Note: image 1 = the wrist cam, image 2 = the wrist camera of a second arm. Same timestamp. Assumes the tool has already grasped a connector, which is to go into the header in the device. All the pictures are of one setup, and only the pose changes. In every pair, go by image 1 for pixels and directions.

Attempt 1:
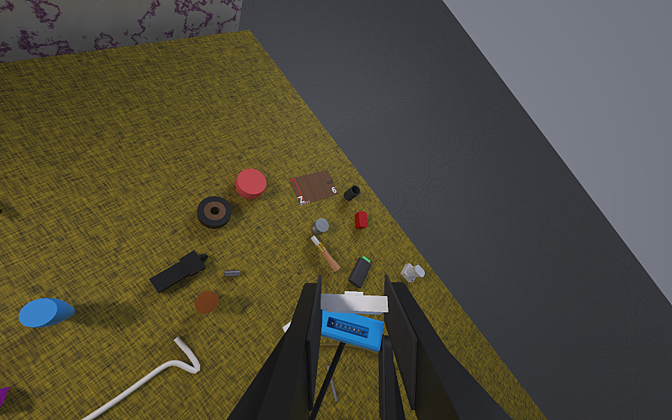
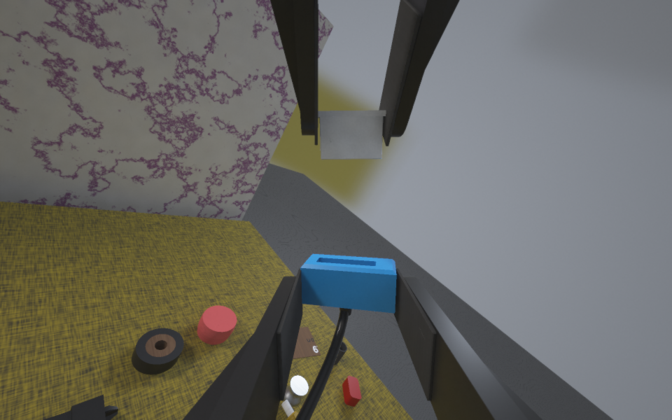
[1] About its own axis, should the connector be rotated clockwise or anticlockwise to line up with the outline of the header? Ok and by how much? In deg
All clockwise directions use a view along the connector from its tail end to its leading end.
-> clockwise, 11.9°

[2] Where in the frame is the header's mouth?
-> (347, 327)

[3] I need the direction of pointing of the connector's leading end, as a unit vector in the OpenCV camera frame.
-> [0.04, 0.44, 0.90]

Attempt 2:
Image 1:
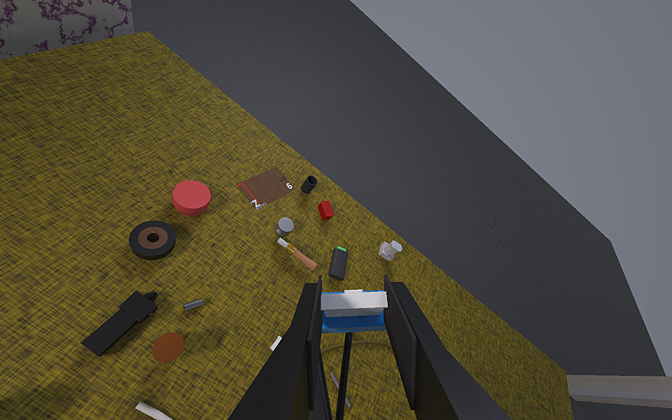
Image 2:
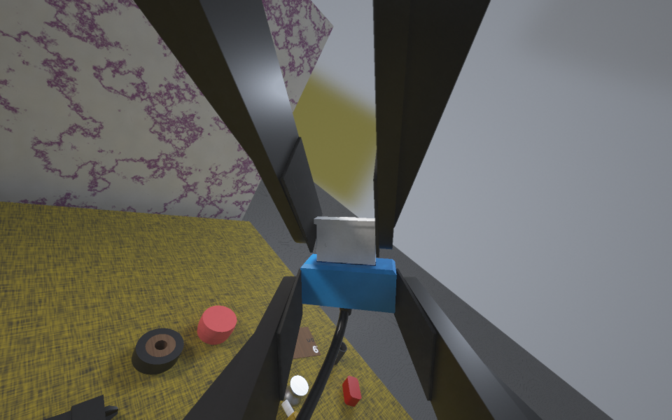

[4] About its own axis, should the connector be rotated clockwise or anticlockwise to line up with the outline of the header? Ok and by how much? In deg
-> 0.0°

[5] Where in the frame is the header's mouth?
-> (352, 309)

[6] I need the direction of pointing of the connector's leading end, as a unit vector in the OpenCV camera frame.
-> [0.02, 0.53, 0.85]

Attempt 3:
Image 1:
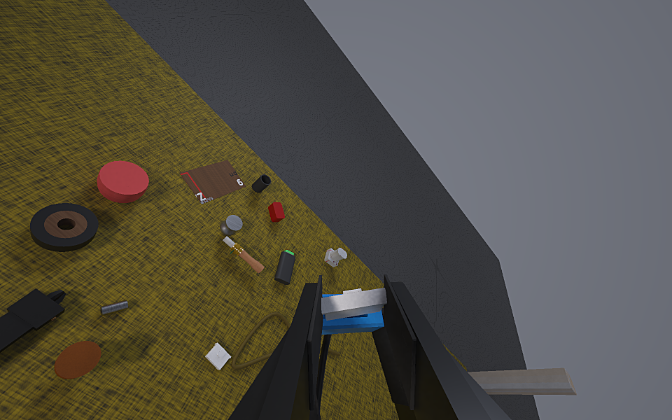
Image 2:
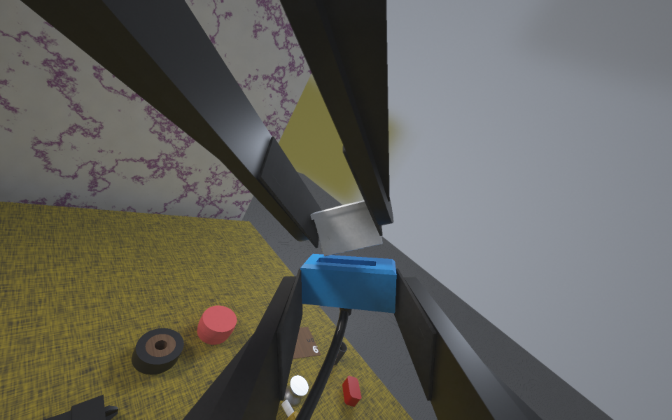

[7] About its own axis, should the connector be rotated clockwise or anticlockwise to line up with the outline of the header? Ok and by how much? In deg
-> clockwise, 3.9°

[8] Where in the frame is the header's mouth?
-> (342, 311)

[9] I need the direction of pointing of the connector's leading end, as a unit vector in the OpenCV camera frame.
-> [0.02, 0.54, 0.84]

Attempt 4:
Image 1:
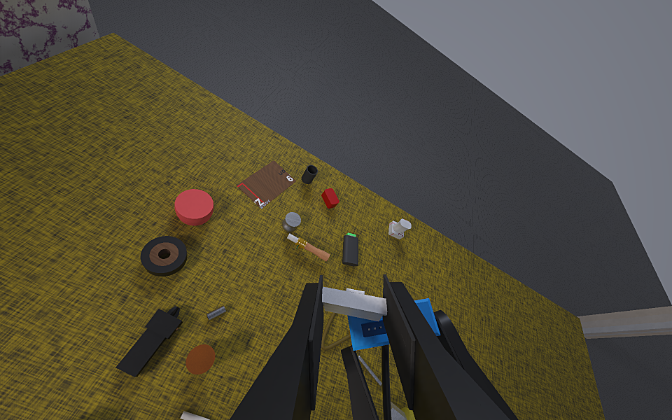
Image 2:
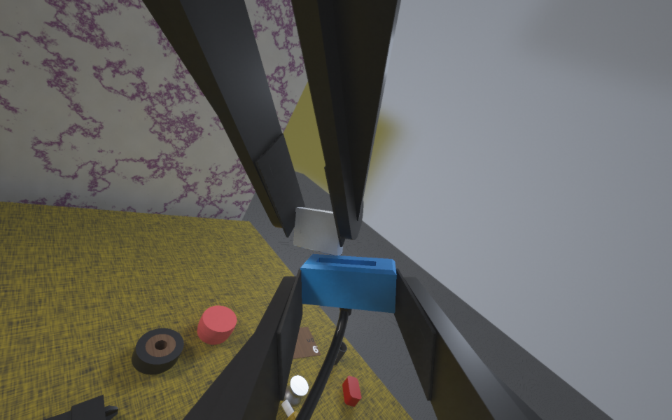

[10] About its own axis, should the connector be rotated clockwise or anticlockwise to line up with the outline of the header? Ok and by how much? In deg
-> anticlockwise, 19.6°

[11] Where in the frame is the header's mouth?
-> (390, 325)

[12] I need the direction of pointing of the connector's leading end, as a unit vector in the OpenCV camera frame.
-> [0.02, 0.54, 0.84]
